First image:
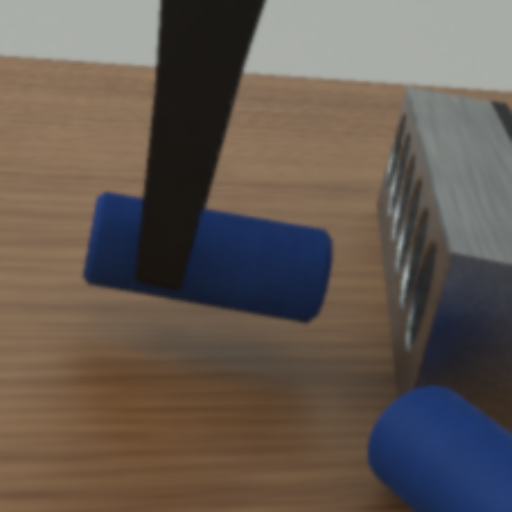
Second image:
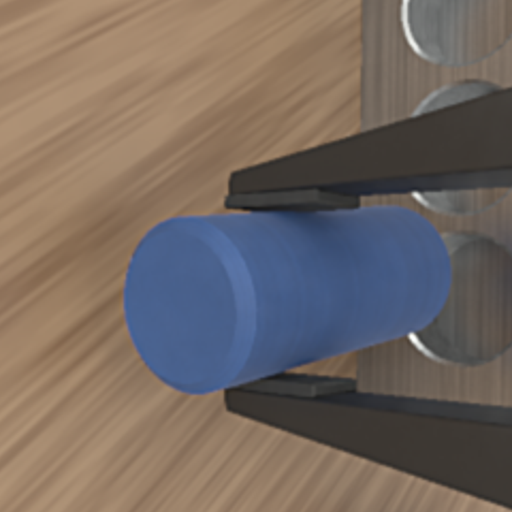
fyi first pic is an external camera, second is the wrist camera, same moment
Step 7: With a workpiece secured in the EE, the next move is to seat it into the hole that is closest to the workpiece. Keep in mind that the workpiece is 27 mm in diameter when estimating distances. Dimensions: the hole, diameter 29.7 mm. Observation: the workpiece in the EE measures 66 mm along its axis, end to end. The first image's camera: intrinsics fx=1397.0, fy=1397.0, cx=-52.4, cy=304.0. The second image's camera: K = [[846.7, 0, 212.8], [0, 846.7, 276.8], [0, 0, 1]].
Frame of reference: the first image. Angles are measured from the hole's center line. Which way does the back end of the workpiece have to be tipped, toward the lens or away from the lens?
Away from the lens
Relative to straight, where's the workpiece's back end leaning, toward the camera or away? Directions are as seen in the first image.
It's leaning toward the camera.
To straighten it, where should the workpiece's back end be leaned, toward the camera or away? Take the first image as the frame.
It should be leaned away from the camera.
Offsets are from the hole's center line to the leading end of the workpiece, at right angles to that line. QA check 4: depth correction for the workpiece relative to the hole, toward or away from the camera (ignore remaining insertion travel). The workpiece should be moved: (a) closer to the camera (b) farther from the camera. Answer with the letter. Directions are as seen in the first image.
a
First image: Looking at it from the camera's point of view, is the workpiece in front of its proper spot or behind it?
behind
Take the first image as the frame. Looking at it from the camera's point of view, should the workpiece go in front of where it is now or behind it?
front
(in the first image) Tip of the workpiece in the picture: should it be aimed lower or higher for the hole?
lower
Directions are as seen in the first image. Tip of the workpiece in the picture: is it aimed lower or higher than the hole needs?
higher
